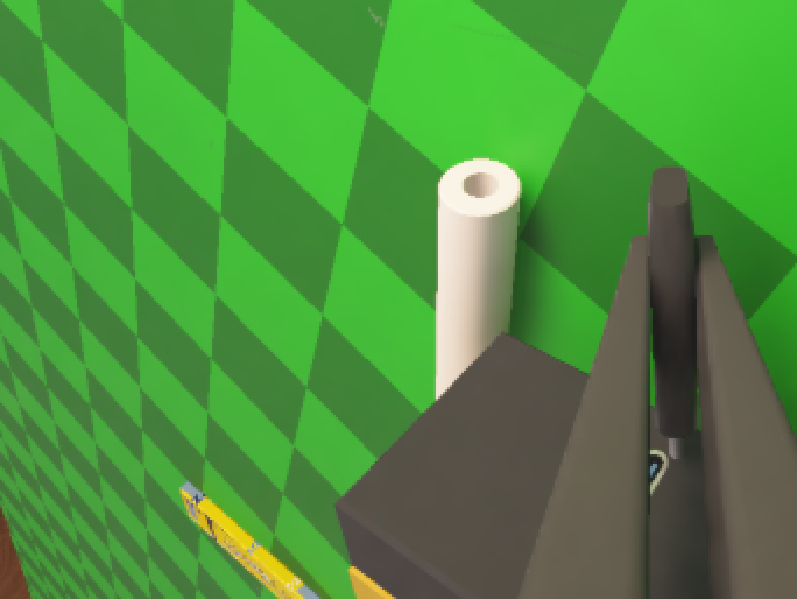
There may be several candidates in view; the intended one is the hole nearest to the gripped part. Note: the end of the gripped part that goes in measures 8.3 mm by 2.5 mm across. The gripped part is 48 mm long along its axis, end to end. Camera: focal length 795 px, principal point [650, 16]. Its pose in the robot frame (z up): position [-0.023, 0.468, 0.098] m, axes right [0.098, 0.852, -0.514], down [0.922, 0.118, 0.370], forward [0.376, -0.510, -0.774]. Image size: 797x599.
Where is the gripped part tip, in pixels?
[677, 437]
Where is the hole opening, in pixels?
[644, 477]
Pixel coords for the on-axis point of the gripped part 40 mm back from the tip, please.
[671, 235]
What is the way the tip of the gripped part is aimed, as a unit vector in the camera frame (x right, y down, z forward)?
[0.04, 0.92, 0.38]
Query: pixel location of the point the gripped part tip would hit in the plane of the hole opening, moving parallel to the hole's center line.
[677, 450]
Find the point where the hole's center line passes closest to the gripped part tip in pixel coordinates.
[644, 465]
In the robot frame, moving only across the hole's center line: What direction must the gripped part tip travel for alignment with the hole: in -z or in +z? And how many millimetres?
+z, 6.8 mm
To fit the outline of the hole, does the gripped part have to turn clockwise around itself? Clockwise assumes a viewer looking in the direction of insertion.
Yes
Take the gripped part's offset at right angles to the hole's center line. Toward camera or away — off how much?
4.6 mm away from the camera.
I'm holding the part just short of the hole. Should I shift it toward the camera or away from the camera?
I should shift it toward the camera.
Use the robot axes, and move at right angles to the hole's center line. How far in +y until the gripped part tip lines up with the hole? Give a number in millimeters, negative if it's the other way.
-2.2
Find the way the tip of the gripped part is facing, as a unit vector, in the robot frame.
[1.00, -0.06, 0.03]
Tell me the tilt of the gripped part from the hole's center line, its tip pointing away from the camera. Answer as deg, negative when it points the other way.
-2
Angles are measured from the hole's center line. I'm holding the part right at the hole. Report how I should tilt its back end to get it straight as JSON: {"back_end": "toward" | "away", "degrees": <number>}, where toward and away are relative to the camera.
{"back_end": "toward", "degrees": 2}
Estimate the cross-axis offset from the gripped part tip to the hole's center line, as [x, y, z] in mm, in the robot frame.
[-0.2, -2.2, 6.8]
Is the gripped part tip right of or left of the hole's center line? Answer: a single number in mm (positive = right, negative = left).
5.4
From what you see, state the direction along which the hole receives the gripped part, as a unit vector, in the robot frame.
[1.00, -0.09, 0.00]
